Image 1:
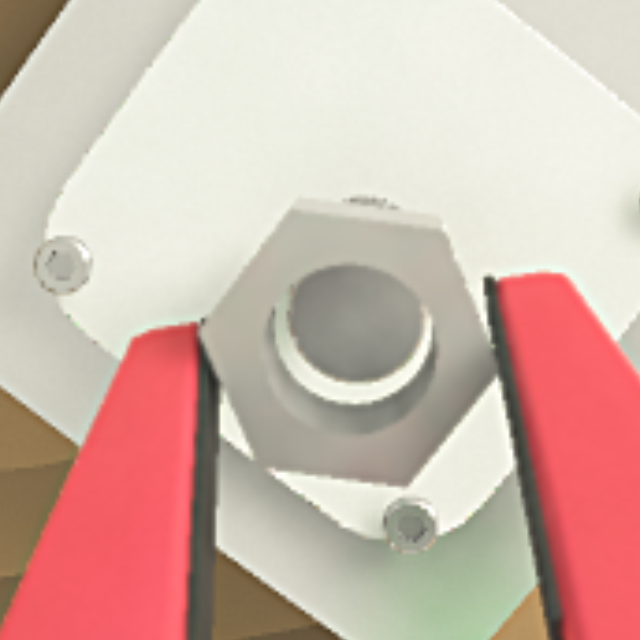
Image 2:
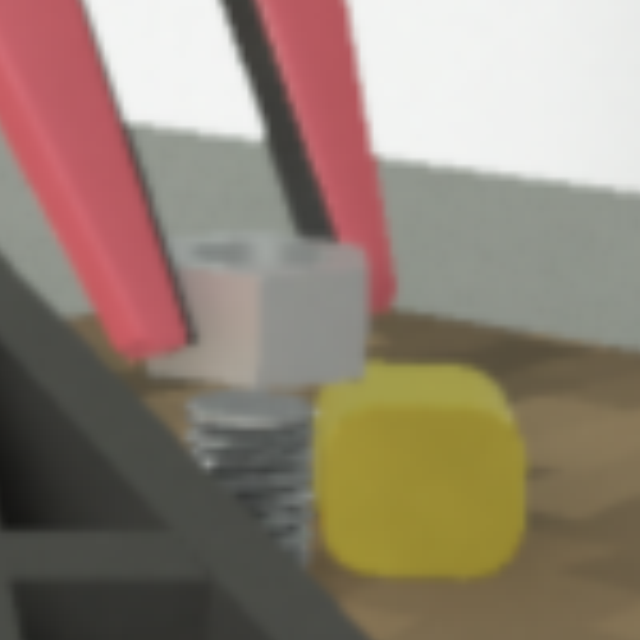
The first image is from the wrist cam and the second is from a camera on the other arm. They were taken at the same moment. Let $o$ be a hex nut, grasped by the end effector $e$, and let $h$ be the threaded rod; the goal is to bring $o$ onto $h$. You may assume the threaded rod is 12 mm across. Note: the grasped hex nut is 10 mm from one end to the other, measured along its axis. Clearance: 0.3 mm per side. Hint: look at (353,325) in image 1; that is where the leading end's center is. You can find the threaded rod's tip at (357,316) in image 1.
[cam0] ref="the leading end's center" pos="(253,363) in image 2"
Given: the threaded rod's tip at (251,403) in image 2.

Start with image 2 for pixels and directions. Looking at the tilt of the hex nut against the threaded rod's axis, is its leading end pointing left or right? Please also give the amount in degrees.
0.0 degrees
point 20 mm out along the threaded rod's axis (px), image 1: (350,367)
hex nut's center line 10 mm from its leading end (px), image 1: (349,350)
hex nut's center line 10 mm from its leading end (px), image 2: (257,256)
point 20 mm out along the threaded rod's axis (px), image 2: (258,187)
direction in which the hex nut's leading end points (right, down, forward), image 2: [0.00, 0.99, 0.17]
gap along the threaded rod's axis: 4 mm
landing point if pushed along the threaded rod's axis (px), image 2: (252,403)
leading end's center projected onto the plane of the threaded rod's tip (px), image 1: (354,317)
